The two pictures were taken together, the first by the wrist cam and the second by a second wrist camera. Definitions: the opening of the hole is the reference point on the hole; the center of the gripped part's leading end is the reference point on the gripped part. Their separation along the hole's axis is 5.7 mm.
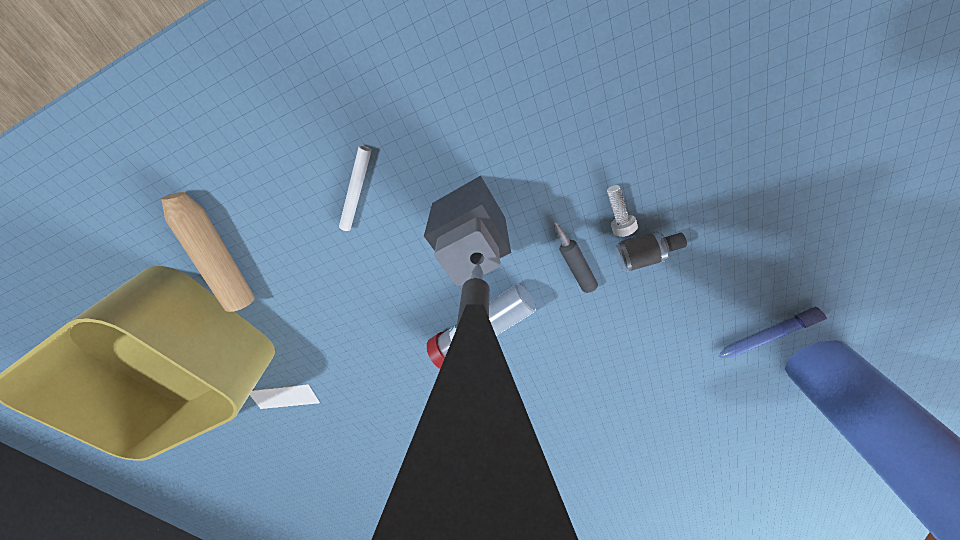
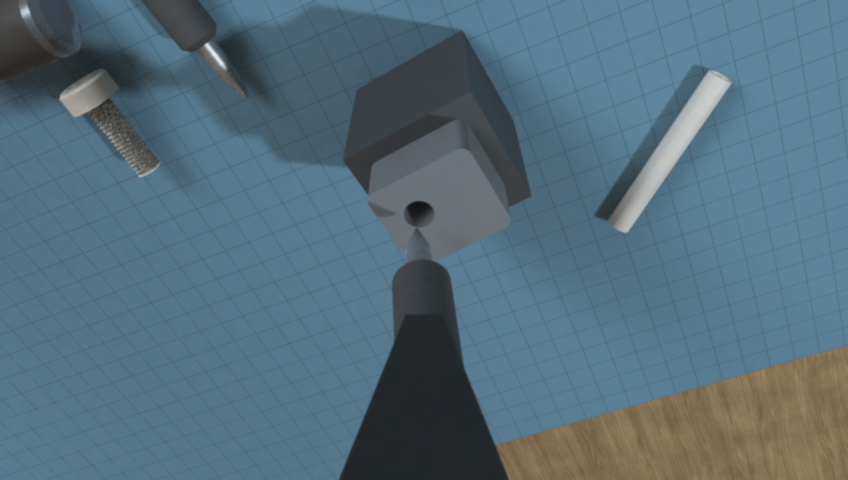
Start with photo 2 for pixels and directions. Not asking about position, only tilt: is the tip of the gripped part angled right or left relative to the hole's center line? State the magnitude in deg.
3 degrees left
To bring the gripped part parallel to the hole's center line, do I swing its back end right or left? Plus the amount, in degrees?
3 degrees left
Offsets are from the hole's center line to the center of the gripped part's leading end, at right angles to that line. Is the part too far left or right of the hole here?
left
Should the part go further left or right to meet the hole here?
right
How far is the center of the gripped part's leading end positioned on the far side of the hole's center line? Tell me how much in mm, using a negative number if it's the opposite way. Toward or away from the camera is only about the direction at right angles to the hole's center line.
1
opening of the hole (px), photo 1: [477, 258]
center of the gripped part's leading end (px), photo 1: [478, 263]
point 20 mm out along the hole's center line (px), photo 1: [477, 281]
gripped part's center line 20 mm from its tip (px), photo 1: [476, 287]
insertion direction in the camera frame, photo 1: [0.00, -0.55, 0.84]
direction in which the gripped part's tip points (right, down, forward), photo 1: [0.06, -0.56, 0.83]
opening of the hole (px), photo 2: [419, 214]
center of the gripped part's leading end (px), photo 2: [416, 229]
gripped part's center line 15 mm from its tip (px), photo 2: [419, 267]
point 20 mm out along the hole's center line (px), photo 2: [418, 263]
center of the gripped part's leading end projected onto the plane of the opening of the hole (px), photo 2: [416, 216]
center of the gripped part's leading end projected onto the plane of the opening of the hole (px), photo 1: [478, 257]
